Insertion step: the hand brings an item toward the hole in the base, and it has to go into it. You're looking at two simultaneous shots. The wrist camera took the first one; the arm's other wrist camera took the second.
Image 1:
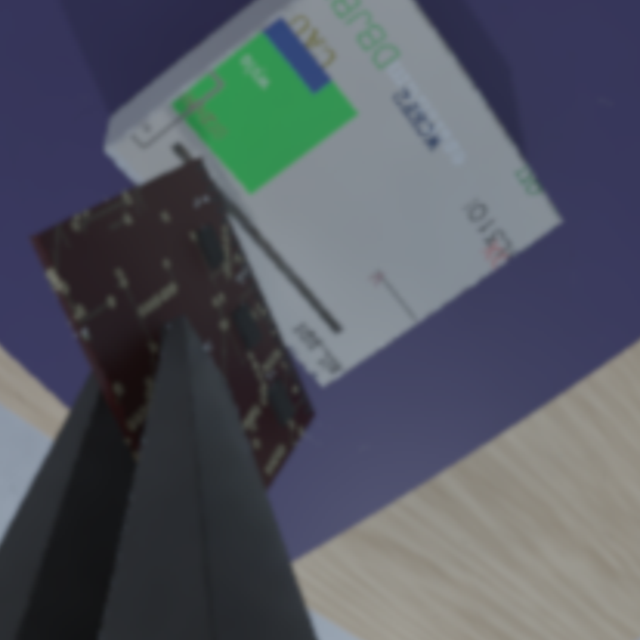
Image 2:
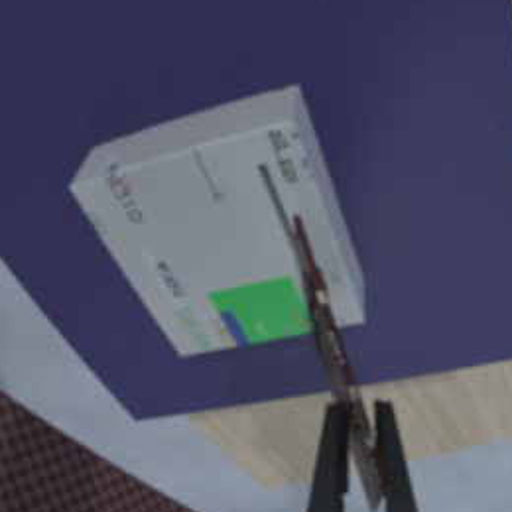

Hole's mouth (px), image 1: [262, 243]
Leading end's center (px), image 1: [257, 288]
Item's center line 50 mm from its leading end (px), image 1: [134, 405]
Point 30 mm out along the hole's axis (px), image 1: [280, 327]
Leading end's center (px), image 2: [304, 274]
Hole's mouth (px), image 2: [295, 246]
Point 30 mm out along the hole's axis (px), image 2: [287, 337]
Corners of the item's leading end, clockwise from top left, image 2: [292, 217], [299, 214], [313, 317], [307, 318]
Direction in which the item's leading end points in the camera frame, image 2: [-0.31, -0.87, 0.38]
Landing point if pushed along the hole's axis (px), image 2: [306, 241]
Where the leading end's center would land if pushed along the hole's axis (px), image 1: [251, 256]
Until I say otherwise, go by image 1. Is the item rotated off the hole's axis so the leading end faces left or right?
Right
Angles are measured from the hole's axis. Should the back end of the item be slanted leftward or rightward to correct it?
It should be slanted rightward.
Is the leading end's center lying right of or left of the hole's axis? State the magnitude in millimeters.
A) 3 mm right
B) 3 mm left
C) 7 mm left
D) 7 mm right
B
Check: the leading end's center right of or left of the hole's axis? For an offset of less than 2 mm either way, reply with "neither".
Left
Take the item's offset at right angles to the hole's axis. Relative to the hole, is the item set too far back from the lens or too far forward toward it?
Too far back from the lens, 2 mm.
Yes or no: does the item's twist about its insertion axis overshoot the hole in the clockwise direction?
Yes
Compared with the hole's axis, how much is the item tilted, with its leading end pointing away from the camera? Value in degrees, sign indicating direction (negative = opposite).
15
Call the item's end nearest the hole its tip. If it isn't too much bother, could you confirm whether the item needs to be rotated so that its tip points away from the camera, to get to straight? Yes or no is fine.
No
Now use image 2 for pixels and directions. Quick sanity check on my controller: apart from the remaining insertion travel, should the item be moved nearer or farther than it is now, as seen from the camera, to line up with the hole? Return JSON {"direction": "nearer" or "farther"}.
{"direction": "farther"}
